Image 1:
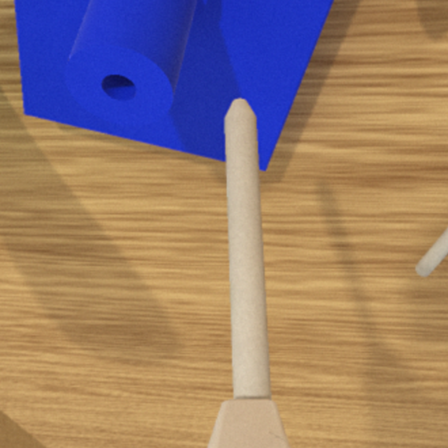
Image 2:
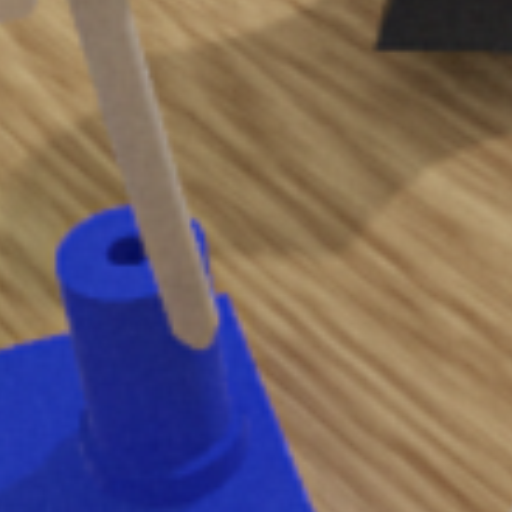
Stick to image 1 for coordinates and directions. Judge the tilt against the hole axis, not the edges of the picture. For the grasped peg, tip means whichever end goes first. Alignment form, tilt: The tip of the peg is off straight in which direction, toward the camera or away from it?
The tip is off straight by 6° toward the camera.
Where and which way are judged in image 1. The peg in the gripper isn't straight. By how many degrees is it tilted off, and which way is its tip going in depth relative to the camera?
6°, tip toward the camera
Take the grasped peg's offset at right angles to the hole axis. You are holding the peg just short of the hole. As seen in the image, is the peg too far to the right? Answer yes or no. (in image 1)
Yes
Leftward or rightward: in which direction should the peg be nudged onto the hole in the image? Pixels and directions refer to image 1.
Leftward
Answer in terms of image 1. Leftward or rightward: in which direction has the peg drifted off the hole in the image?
Rightward
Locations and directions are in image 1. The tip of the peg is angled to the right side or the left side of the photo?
It is angled to the left side.
